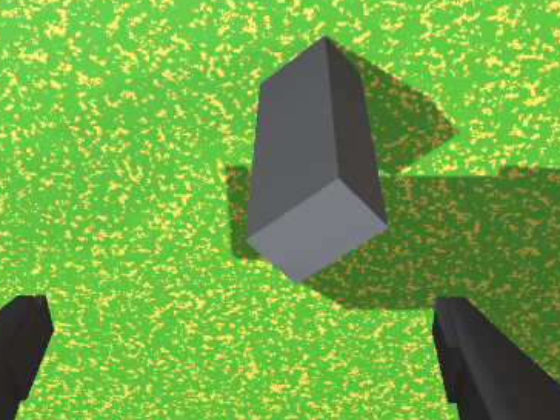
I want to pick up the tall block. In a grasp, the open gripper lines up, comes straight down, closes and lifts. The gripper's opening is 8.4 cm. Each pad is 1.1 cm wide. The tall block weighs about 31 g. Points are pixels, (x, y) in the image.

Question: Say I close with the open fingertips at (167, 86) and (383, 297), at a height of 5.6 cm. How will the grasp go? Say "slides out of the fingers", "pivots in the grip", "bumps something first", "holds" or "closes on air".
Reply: holds
